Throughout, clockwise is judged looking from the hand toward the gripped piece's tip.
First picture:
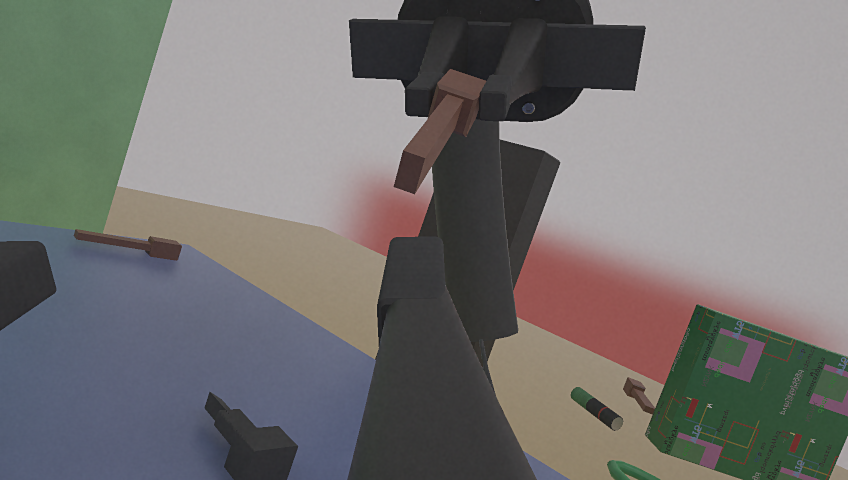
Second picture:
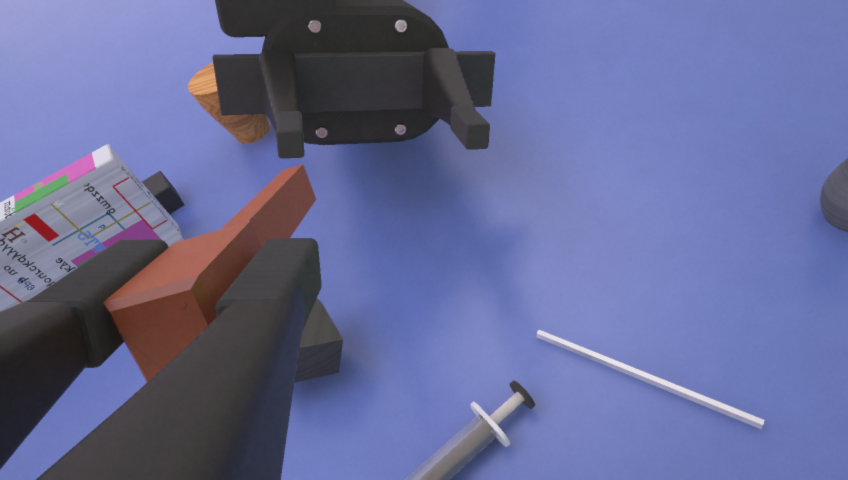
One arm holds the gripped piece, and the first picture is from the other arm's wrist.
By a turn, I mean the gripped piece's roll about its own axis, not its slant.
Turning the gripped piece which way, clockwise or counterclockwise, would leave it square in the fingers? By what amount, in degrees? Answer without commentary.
16 degrees clockwise
